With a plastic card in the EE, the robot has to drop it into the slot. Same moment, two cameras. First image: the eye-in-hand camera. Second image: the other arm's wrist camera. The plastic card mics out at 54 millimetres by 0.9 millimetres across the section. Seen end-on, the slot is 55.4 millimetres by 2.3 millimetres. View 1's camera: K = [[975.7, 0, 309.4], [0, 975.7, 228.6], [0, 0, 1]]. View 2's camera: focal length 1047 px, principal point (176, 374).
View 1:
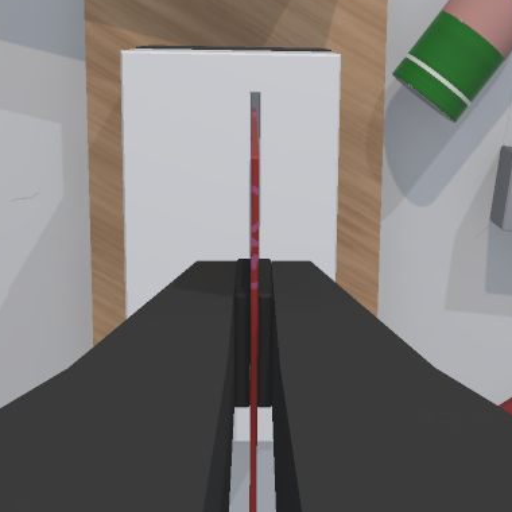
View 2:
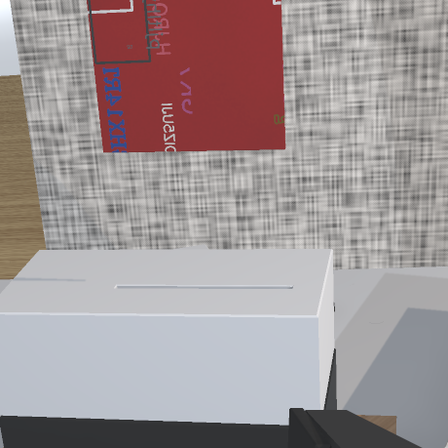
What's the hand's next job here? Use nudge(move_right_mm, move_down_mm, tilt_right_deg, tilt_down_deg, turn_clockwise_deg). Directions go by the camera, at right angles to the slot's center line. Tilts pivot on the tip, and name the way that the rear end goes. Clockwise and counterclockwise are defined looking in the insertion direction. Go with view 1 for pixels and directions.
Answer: nudge(0.3, 0.2, 0, 0, 0)
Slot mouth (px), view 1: (254, 203)
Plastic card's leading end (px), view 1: (253, 236)
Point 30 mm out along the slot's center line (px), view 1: (254, 226)
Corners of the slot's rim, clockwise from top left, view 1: (250, 93), (260, 93), (258, 308), (249, 308)
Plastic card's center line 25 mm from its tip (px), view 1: (253, 263)
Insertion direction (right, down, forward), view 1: [-0.05, -0.20, 0.98]
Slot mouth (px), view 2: (202, 286)
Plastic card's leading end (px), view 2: (192, 151)
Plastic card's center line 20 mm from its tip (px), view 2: (187, 81)
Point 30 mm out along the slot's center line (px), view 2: (195, 192)
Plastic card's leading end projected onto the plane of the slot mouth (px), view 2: (203, 286)
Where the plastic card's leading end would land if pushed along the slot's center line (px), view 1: (253, 202)
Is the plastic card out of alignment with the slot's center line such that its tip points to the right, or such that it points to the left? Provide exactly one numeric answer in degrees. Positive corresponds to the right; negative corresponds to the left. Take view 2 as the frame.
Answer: 0
